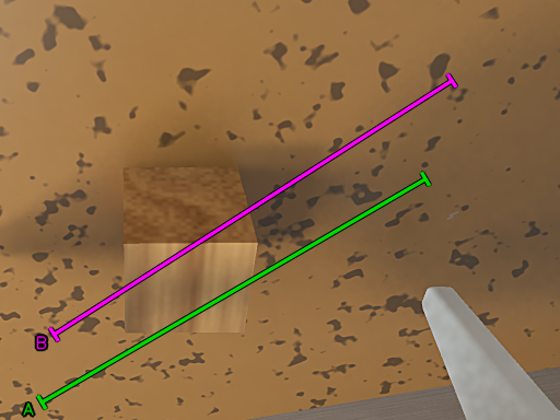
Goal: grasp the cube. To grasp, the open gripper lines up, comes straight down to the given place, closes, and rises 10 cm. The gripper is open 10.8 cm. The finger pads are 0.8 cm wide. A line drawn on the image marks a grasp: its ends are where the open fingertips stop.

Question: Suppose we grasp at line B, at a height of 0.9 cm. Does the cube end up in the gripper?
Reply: Yes
